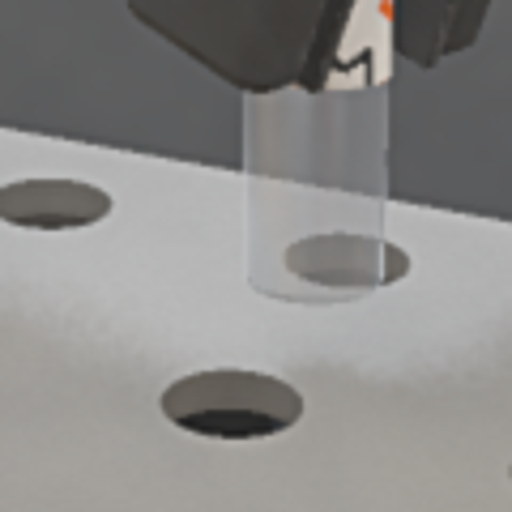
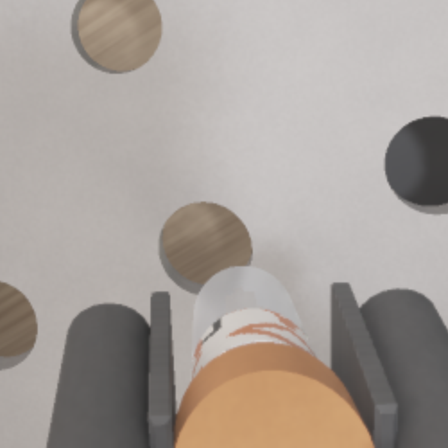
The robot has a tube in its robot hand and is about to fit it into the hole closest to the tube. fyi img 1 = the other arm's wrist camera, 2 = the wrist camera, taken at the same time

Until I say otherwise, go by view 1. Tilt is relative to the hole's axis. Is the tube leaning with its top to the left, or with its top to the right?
Top to the left

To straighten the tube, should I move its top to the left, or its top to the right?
Top to the right

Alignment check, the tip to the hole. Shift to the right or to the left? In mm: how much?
Left, 8.1 mm

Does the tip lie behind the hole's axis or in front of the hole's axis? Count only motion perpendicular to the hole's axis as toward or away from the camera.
Behind

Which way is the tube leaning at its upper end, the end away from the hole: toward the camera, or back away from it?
Back away from it

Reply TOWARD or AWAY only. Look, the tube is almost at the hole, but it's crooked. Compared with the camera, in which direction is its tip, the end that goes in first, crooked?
TOWARD
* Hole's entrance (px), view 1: (232,403)
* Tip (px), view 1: (314,285)
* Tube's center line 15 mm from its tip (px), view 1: (316,142)
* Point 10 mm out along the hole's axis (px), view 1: (234,318)
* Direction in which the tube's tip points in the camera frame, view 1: [-0.03, 0.91, 0.42]
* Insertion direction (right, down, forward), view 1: [-0.06, 0.83, 0.55]
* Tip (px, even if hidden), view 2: (243,316)
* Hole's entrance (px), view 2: (204,248)
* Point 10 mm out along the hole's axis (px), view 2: (198,271)
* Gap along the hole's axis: 13.3 mm
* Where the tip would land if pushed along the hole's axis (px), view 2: (246,281)
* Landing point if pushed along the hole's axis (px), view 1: (308,398)
